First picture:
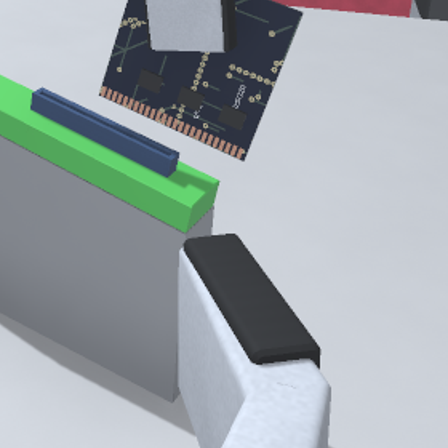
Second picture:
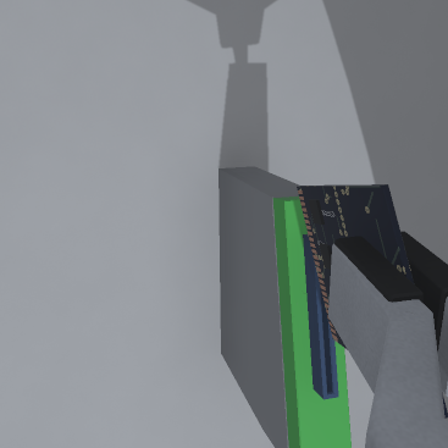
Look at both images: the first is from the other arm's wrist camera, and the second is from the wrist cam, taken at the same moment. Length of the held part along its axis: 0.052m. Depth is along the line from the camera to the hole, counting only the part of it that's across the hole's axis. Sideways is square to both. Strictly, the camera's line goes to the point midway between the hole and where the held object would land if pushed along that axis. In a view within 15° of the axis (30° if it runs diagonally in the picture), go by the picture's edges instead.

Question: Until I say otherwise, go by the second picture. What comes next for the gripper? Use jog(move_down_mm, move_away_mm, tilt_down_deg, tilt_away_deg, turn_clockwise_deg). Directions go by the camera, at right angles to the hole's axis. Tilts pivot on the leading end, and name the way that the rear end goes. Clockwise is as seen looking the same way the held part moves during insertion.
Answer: jog(15.3, 15.7, 1, 7, 8)

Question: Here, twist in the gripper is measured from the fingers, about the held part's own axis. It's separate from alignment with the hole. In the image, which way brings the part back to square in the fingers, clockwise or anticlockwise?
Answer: clockwise

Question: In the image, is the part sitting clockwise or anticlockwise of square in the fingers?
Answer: anticlockwise

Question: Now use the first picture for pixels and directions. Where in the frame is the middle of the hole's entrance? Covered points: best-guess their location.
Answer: [102, 121]

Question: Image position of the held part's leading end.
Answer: [169, 126]

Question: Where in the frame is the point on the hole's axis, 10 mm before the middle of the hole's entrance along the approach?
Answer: [107, 96]

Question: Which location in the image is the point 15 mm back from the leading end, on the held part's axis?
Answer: [183, 87]

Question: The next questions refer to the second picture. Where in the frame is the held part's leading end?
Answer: [316, 260]

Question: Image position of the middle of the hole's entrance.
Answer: [325, 317]

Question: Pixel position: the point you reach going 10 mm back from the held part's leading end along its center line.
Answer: [329, 265]

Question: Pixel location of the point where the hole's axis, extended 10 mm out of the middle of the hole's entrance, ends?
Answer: [342, 327]

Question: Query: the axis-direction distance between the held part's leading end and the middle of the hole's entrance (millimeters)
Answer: 5.9

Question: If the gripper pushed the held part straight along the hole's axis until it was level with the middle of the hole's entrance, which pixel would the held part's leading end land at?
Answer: [307, 257]

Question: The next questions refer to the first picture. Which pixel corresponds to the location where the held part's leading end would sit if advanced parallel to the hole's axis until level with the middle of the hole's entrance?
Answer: [165, 141]

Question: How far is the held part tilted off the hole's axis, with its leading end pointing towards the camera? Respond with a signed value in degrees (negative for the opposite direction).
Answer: 3
